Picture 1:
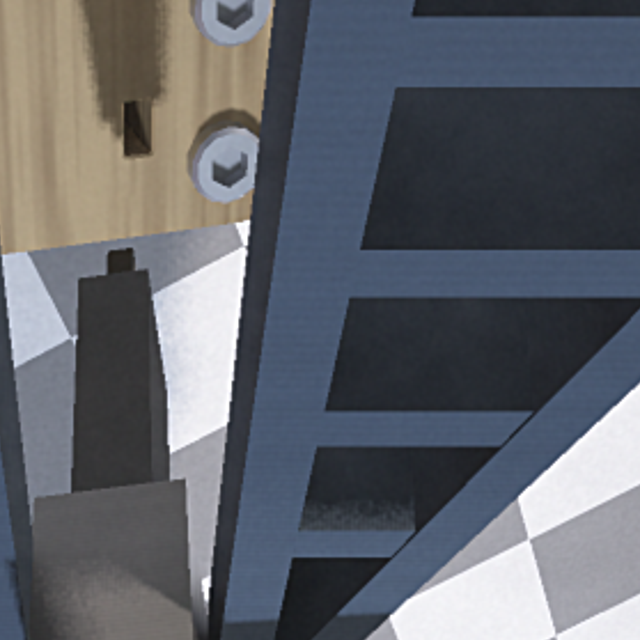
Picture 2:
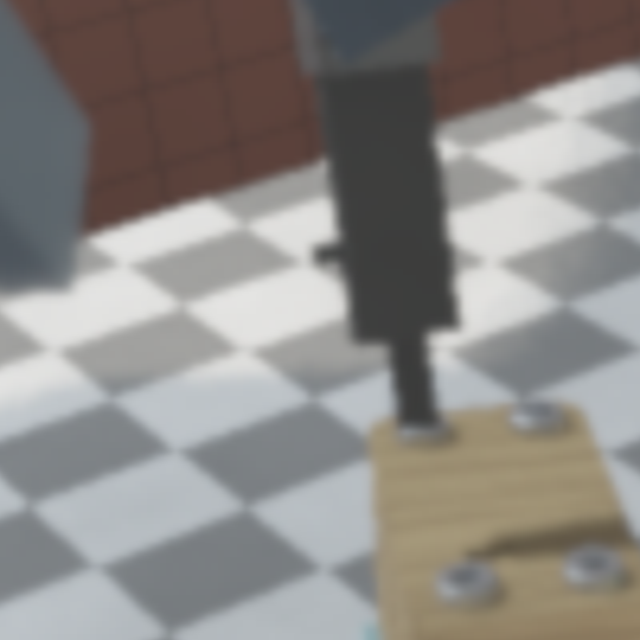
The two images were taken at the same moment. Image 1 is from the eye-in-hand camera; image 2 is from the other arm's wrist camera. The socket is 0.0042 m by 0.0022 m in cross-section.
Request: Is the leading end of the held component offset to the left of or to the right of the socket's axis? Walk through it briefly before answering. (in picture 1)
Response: Leading end at (124,272), socket at (138,129)
Gap along the axis ≈ 11.7 mm
Pushed straight in, it lands at (82,207)
Its miss has a component of 56.8 px to the left
Scale that way ≈ 12.48 px/mm
Offset = 56.8 / 12.48 = 4.6 mm
=> left
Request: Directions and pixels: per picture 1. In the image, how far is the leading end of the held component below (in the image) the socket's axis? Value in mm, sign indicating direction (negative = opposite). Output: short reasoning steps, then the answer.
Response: Leading end at (124,272), socket at (138,129)
Gap along the axis ≈ 11.7 mm
Pushed straight in, it lands at (82,207)
Its miss has a component of 71.3 px toward the bottom of the picture
Scale that way ≈ 12.63 px/mm
Offset = 71.3 / 12.63 = 5.6 mm
=> +5.6
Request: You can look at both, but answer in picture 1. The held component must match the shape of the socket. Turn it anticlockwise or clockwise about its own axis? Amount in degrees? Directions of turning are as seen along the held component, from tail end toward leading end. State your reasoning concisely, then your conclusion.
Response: Across its leading end, its midline runs from (111,273) to (137,270)
Matched to the socket, that would run from (111,272) to (137,272)
So it's rolled about 9° anticlockwise
=> clockwise, 9°
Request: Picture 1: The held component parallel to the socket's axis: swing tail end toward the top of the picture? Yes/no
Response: yes
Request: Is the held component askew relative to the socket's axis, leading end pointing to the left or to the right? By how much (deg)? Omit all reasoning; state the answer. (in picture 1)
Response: right, 16°
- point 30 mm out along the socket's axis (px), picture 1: (271,303)
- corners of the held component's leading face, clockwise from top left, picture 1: (107,249), (133,246), (140,293), (115,297)
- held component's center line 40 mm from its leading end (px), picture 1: (124,624)
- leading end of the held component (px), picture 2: (419,428)
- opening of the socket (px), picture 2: (489,552)
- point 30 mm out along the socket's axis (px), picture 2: (479,266)
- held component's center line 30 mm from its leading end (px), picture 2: (376,113)
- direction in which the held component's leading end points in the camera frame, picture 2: [0.10, 0.97, 0.20]
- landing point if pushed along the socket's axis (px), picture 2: (424,535)
